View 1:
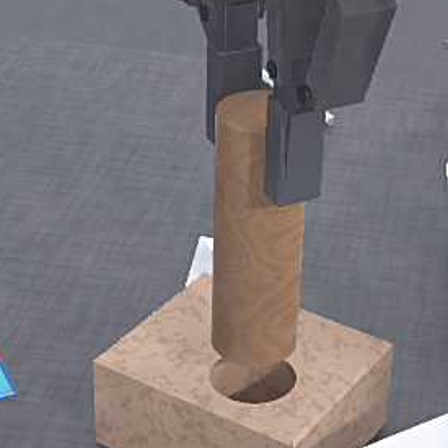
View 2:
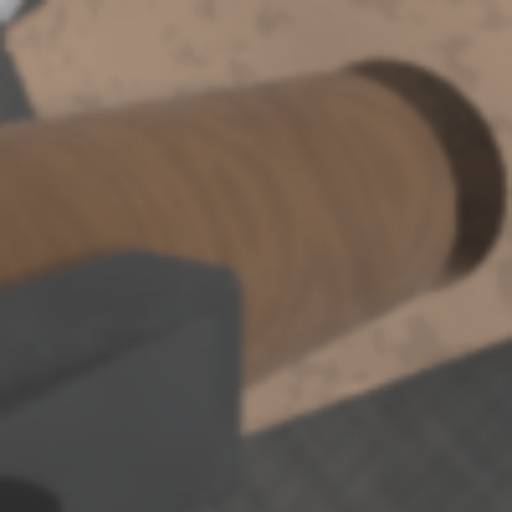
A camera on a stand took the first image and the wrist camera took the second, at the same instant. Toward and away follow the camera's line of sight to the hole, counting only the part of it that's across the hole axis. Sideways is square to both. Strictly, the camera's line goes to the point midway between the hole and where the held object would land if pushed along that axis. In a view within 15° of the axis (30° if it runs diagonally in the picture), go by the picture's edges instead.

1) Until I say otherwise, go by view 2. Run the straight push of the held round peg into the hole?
Yes. It's lined up and straight, so push it straight in.
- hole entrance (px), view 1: [252, 376]
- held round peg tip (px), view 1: [253, 340]
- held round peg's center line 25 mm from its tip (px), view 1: [256, 268]
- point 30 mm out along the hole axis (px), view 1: [255, 291]
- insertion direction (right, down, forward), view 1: [-0.04, 0.81, 0.58]
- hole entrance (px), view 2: [390, 174]
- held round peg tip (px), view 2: [338, 191]
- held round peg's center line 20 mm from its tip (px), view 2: [242, 223]
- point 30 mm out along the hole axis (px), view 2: [258, 218]
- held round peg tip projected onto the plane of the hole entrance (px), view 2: [389, 174]
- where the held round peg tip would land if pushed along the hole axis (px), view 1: [252, 376]
